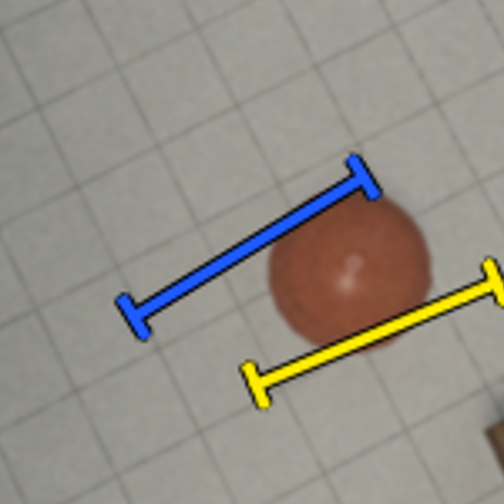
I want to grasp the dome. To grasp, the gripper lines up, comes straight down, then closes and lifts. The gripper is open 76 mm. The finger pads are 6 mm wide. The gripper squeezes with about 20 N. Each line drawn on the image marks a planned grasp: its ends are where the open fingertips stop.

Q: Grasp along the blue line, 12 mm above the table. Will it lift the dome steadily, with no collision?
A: No
